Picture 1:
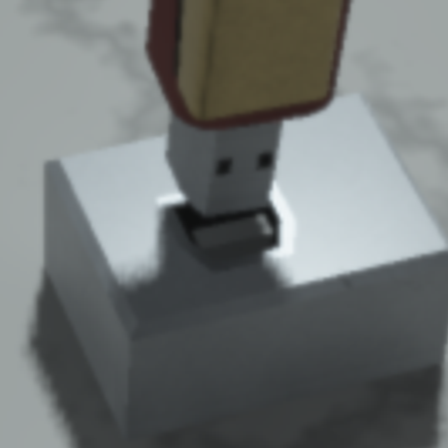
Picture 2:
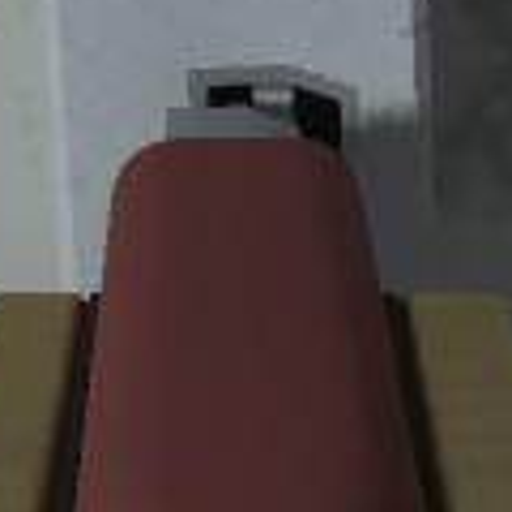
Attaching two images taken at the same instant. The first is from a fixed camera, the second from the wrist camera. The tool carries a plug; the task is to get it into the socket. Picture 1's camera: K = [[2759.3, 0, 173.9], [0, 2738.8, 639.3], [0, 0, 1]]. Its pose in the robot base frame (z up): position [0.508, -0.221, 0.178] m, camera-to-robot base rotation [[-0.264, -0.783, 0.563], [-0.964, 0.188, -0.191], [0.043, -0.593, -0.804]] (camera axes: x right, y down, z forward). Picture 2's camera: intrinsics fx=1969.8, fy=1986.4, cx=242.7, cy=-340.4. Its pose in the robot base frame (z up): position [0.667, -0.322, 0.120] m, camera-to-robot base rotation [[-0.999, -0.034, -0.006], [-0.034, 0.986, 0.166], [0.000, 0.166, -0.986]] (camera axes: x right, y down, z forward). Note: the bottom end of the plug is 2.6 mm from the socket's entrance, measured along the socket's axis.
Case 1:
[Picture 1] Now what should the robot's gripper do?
Swing the plug's back end 3 deg left, pivoting on its tip. Twist it 3 deg counterclockwise, as seen from its back end. Shift the plug 1.1 mm right and 2.2 mm toward the camera. Then push it straight in.

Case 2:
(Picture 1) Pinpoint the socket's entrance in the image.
(232,224)

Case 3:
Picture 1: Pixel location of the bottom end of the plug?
(223,182)

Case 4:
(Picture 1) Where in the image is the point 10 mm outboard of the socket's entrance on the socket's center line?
(240,136)

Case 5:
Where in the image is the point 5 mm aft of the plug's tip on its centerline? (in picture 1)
(229,139)

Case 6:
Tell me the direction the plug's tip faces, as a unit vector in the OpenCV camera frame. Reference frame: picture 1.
[-0.09, 0.59, 0.81]

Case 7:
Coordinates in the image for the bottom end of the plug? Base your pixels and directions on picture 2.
(232,174)

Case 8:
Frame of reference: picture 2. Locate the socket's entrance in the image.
(275,151)

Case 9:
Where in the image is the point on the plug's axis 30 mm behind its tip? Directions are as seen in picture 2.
(243,459)

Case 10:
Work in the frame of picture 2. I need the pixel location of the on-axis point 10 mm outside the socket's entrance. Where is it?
(279,231)

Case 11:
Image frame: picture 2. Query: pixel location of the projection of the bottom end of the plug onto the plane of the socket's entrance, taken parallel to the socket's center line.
(233,155)

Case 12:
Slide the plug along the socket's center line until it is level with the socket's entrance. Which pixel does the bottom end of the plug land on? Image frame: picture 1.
(221,205)

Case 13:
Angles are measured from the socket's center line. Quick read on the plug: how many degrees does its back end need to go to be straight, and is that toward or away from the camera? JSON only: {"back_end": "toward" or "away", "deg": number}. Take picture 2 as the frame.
{"back_end": "away", "deg": 2}

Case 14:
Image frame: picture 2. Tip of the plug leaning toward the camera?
No

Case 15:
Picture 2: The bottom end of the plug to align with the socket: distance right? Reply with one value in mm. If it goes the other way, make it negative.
2.4

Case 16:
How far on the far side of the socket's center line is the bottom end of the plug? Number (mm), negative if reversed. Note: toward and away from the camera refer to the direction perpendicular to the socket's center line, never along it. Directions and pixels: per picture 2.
0.2
